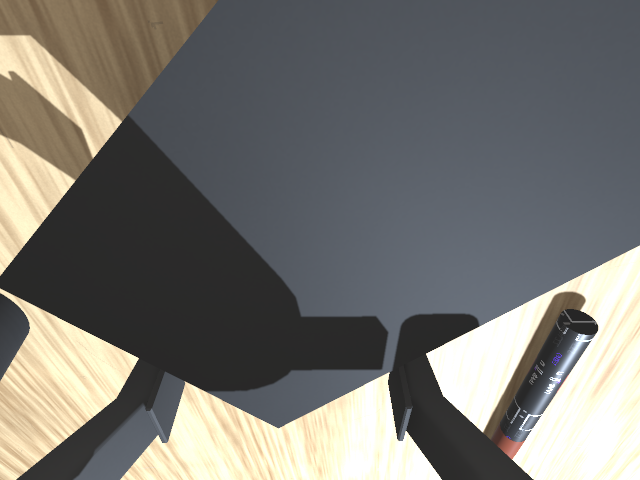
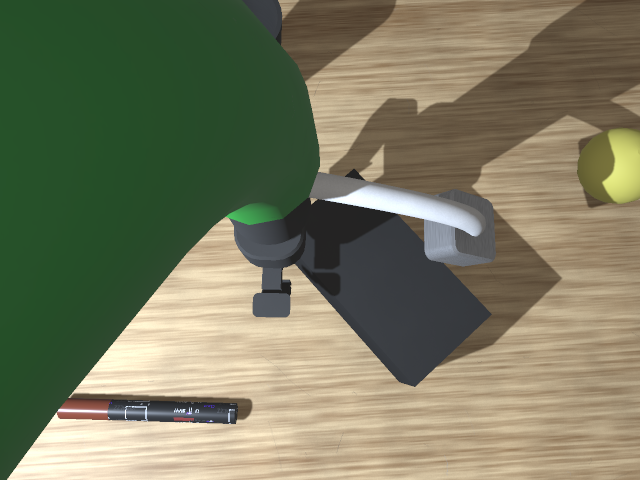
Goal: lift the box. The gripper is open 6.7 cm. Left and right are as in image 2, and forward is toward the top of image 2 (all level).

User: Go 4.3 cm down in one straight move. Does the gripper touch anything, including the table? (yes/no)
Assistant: yes
